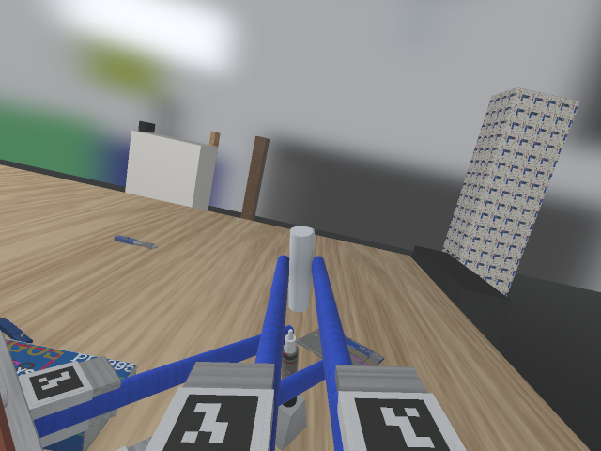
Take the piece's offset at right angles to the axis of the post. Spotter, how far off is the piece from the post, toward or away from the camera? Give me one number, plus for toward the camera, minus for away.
+3 mm

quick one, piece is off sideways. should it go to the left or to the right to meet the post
to the left

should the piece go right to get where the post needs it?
no
